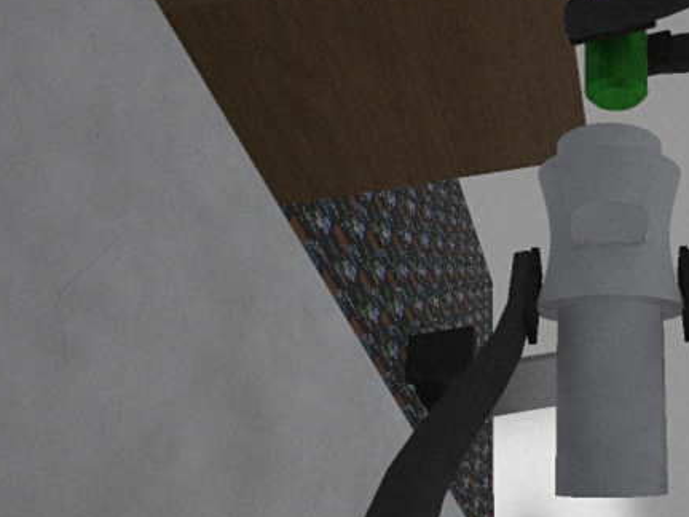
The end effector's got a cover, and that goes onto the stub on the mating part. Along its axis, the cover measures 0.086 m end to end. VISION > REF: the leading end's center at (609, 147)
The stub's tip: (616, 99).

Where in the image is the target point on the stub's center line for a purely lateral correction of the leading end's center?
(617, 152)
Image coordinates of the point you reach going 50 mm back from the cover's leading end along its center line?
(610, 338)
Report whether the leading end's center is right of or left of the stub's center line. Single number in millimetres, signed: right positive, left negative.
-2.1
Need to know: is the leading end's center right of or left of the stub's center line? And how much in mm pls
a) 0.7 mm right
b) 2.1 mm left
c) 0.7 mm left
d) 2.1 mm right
b
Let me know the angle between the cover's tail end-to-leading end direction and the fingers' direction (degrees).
30°
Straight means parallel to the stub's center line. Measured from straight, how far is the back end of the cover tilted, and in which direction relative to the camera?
2°, toward the camera
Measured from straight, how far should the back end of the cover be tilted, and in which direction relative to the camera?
2°, away from the camera
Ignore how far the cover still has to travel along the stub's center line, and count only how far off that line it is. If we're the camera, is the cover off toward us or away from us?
toward us
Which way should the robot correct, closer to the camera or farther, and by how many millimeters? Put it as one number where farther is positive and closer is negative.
+3.3 mm
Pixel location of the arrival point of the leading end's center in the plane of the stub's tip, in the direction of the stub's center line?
(608, 93)
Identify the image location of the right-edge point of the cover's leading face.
(661, 146)
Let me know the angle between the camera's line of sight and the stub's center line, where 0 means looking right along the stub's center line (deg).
62°
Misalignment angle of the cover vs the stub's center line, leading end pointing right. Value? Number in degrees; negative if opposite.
0
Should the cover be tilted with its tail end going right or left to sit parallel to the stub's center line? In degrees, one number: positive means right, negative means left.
0
